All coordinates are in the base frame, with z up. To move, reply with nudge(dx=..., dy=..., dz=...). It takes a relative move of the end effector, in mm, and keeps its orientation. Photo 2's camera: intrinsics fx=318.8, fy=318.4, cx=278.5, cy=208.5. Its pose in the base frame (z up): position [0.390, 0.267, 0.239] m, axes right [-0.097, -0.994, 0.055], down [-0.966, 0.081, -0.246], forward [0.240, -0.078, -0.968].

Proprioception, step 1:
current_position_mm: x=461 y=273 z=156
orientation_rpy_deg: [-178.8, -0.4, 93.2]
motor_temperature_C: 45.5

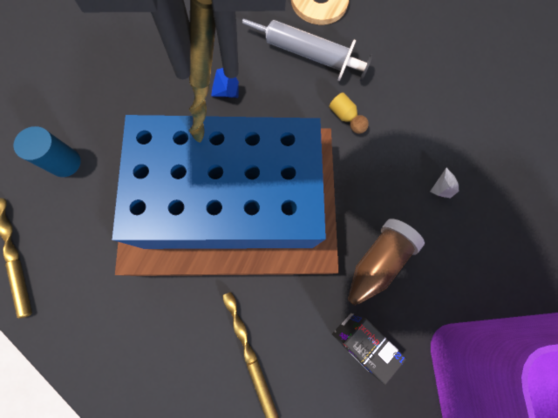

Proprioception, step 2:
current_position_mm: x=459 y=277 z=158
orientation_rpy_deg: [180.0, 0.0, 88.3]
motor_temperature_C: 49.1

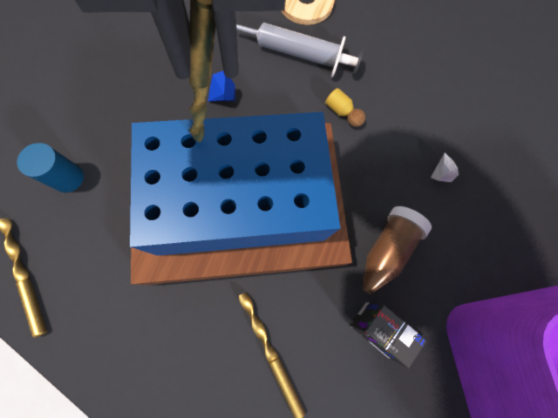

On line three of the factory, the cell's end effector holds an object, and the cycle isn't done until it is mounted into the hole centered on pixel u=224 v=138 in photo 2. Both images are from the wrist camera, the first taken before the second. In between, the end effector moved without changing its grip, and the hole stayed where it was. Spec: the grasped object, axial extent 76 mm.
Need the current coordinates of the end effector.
x=459 y=277 z=158

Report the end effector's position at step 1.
x=461 y=273 z=156

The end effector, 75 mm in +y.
nudge(dx=0, dy=75, dz=0)
